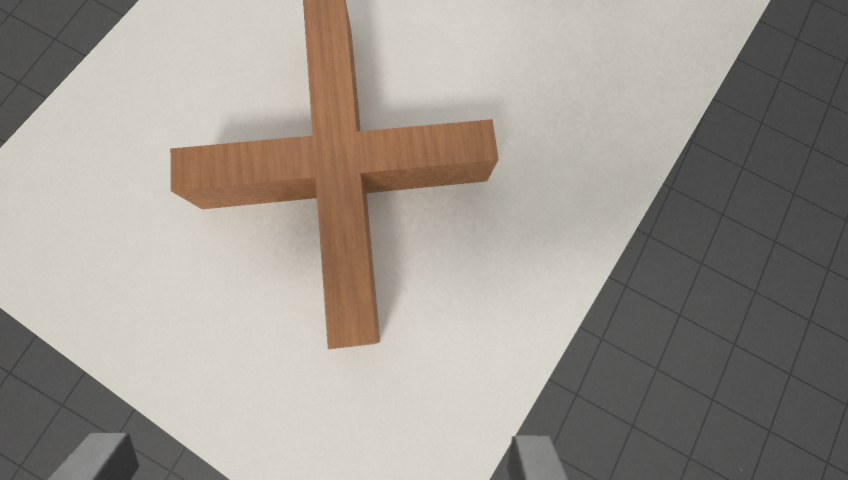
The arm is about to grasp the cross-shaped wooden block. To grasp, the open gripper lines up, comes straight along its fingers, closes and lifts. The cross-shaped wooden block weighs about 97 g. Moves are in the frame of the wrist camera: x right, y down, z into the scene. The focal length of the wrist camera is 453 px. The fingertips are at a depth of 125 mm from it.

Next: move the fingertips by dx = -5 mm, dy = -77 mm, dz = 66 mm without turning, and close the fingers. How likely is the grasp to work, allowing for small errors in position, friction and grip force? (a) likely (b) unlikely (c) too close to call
c
